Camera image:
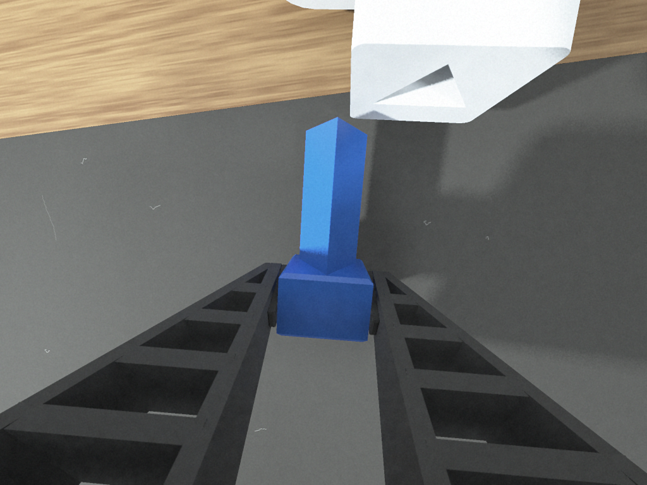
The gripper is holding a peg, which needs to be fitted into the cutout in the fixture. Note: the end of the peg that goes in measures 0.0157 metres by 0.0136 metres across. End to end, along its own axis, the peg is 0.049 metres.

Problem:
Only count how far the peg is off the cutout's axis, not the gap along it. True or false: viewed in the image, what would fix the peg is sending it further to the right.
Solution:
True
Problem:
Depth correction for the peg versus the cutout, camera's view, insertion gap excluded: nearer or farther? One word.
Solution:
nearer
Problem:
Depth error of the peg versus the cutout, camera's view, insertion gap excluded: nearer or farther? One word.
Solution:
farther
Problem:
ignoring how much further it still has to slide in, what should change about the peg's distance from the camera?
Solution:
make it closer
